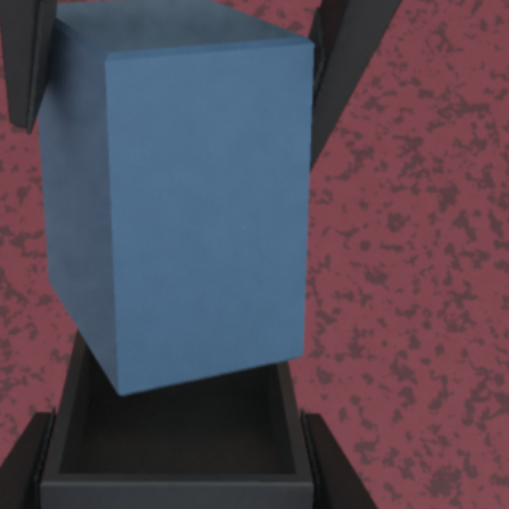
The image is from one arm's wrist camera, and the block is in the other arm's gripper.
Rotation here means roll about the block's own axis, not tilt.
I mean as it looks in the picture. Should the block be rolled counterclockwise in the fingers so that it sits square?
no
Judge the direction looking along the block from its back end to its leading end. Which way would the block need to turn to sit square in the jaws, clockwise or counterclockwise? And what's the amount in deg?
clockwise, 21°
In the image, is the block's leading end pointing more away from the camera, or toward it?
away
